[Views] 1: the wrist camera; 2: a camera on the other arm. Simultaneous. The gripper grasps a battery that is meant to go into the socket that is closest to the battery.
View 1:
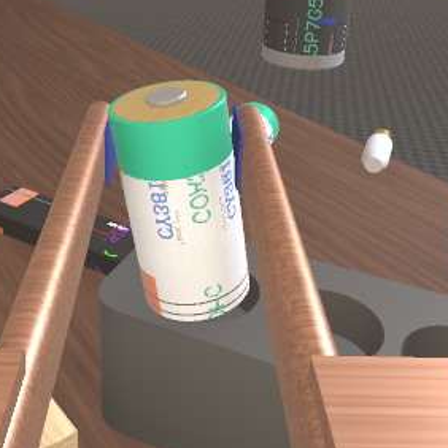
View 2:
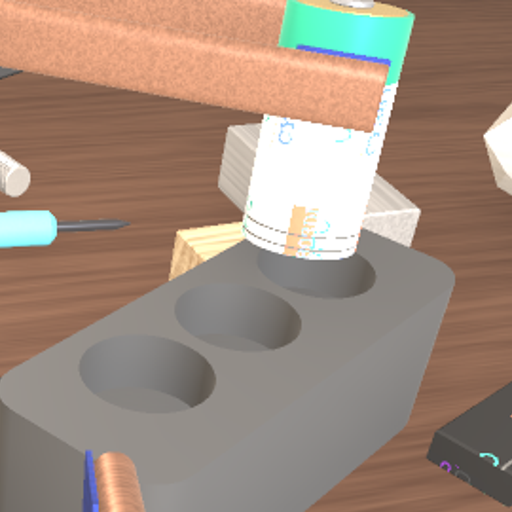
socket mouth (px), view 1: (207, 287)
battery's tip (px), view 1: (197, 287)
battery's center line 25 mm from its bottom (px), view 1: (182, 199)
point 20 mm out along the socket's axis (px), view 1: (211, 220)
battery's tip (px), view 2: (297, 240)
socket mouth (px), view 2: (316, 267)
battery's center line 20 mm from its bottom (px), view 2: (317, 152)
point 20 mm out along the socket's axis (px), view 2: (336, 185)
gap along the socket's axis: 4.1 mm
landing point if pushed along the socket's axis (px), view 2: (293, 256)
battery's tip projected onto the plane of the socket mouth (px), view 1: (196, 300)
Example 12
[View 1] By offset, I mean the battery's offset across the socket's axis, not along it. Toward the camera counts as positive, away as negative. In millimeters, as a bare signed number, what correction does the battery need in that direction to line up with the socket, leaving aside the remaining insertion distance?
-5.6
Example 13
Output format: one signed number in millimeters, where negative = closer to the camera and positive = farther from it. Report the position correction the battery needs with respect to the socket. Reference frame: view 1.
5.6
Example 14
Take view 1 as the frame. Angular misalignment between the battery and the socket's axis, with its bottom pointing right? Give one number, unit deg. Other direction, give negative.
+10
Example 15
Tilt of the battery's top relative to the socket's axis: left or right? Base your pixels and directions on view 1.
left
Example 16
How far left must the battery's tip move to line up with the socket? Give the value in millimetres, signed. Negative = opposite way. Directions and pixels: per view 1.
-2.5
